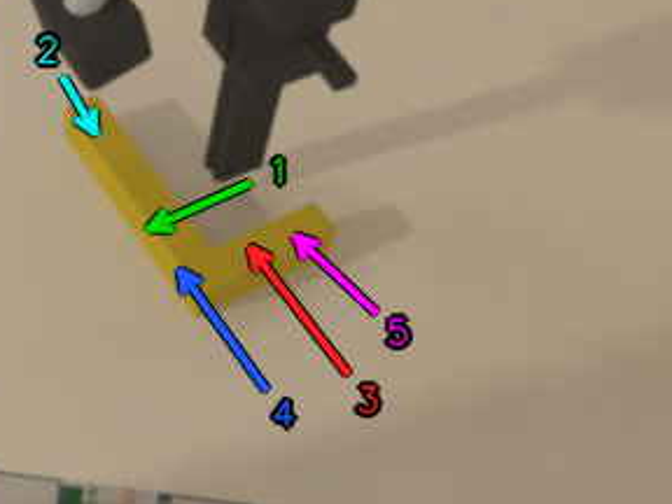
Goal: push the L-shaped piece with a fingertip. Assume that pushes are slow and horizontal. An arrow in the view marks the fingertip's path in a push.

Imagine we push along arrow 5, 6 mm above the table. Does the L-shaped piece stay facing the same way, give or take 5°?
No.
